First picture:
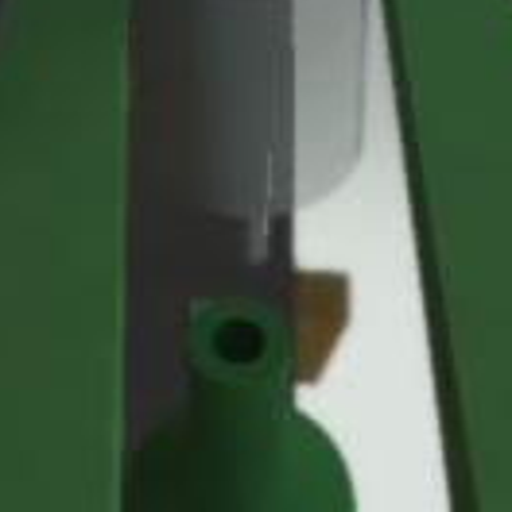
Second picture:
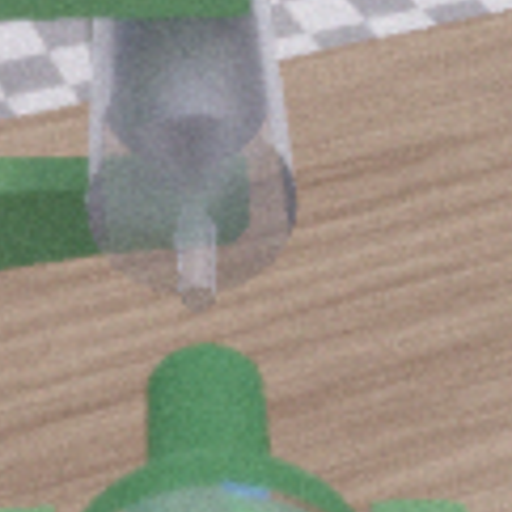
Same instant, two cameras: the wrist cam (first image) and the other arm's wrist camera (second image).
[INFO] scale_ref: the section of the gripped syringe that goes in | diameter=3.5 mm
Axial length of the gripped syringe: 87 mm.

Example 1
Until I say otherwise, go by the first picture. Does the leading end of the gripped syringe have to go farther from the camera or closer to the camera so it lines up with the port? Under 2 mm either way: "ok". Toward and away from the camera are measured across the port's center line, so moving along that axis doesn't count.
ok
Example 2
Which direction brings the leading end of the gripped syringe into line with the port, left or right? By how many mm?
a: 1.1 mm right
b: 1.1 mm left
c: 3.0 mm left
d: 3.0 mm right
b
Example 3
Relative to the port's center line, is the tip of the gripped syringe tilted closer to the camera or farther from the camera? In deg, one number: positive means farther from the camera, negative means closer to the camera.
0
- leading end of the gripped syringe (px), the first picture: [250, 251]
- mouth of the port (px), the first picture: [238, 340]
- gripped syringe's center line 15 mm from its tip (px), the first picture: [250, 134]
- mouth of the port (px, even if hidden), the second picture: [205, 392]
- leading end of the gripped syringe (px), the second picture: [197, 299]
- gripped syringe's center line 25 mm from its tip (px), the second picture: [189, 160]
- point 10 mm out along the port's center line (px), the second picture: [201, 325]
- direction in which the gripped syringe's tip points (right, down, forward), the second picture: [0.02, 0.52, -0.86]
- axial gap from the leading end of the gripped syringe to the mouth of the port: 12.6 mm
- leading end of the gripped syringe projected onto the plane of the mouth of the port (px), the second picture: [202, 382]
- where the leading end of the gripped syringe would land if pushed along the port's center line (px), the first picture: [249, 342]
